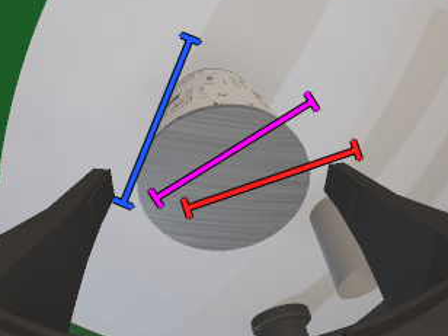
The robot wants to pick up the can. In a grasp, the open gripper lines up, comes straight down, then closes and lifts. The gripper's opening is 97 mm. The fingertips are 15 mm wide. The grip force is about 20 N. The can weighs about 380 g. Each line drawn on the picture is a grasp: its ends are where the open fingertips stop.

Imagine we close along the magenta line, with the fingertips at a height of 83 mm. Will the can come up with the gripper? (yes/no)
yes
